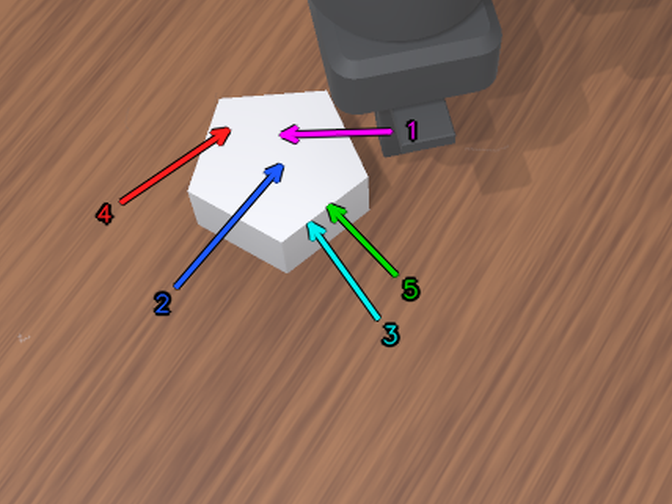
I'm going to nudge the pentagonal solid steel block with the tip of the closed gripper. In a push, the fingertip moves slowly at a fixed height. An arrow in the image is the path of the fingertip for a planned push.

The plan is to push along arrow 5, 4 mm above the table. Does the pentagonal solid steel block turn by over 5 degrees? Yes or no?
Yes
